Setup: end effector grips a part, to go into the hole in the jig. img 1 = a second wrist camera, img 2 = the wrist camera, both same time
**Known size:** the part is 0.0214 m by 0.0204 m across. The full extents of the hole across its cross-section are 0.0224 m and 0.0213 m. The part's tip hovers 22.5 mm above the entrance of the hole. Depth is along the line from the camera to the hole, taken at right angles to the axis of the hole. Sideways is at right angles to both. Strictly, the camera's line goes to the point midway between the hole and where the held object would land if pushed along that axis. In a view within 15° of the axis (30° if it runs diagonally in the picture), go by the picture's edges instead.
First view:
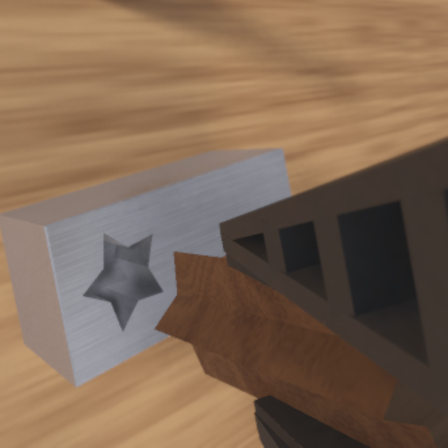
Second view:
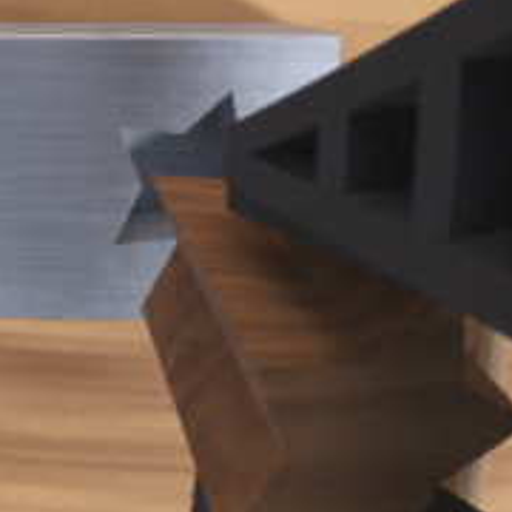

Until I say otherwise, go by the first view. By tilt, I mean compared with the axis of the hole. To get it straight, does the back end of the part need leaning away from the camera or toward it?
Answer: Away from the camera
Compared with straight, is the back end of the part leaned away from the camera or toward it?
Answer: Toward the camera
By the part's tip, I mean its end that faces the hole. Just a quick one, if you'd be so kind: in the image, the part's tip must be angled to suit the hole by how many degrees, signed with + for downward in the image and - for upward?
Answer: -3.0°
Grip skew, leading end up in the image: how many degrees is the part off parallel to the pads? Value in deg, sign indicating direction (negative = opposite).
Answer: -5.6
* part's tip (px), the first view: [203, 304]
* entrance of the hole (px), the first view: [126, 276]
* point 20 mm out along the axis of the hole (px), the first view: [194, 300]
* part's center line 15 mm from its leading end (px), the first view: [277, 324]
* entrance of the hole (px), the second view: [197, 186]
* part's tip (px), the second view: [241, 239]
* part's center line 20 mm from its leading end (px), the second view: [307, 336]
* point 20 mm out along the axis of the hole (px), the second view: [233, 232]
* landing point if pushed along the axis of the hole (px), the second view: [199, 186]
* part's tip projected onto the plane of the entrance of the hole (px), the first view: [125, 277]
